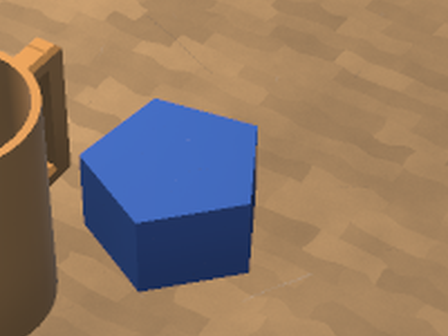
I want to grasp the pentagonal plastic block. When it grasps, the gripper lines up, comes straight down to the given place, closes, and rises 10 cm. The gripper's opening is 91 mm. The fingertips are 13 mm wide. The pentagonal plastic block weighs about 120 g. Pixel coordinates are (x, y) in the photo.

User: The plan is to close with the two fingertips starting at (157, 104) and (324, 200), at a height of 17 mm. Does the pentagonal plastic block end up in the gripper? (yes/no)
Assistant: no
